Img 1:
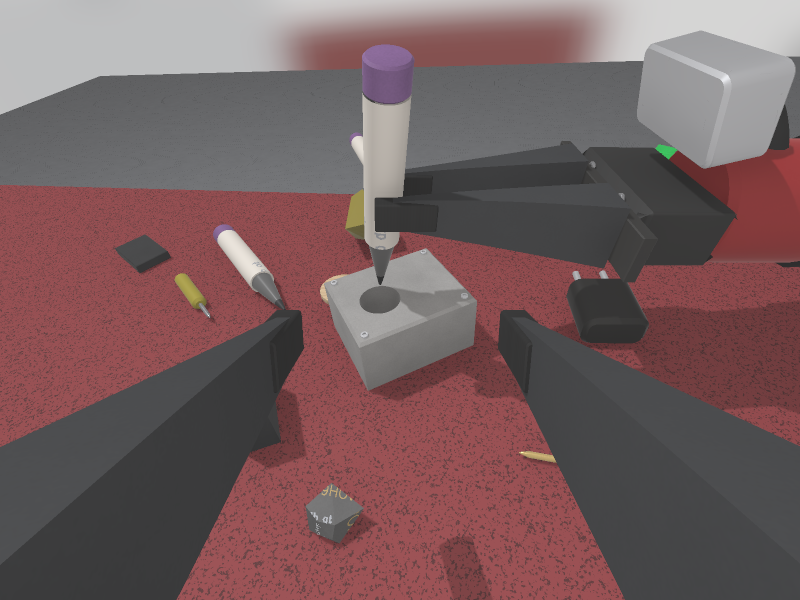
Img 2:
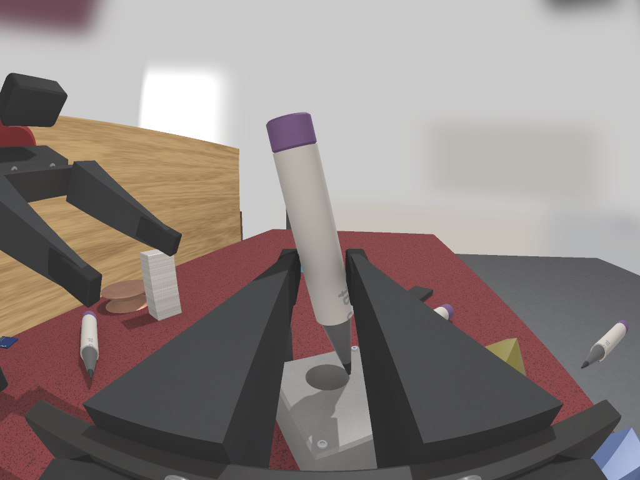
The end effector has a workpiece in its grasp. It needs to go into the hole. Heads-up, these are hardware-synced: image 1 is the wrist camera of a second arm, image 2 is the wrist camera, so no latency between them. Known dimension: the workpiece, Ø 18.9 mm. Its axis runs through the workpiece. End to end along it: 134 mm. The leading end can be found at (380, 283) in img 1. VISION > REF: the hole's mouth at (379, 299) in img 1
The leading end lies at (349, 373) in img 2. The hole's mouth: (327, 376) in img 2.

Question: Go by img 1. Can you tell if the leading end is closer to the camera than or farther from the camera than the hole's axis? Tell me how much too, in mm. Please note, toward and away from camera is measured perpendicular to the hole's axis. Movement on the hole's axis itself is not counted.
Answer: 12 mm farther

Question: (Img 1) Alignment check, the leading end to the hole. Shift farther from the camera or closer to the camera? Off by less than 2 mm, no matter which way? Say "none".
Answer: closer

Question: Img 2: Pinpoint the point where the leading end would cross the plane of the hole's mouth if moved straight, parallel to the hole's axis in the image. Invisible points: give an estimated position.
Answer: (349, 376)

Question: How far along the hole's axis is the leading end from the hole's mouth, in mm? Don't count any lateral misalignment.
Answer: 2 mm

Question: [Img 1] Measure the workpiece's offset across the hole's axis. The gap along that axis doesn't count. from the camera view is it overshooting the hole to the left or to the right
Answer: to the right

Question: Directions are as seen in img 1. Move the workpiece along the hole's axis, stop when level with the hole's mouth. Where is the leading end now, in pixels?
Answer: (380, 286)

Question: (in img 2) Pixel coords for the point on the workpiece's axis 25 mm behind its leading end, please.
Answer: (341, 340)

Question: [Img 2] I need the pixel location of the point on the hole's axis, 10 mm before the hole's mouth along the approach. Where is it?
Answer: (327, 362)

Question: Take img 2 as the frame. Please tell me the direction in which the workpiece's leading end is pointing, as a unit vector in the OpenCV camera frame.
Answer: [0.22, 0.93, 0.29]

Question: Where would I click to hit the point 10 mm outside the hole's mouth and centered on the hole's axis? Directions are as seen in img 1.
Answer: (378, 286)

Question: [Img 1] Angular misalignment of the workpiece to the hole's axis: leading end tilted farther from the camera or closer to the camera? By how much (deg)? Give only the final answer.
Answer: 13° farther

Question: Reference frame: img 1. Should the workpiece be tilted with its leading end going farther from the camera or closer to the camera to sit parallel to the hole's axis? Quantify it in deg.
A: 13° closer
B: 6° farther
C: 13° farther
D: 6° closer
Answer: A

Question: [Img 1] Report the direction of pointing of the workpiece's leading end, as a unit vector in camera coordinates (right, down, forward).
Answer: [-0.06, 0.58, 0.81]

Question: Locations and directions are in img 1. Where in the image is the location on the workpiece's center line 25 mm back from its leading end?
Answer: (381, 257)

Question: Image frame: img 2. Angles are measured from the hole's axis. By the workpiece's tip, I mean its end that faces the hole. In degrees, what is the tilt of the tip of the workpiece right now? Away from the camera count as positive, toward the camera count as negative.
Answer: +8°

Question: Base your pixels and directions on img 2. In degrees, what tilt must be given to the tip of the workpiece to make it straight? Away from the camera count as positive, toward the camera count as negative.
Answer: -8°
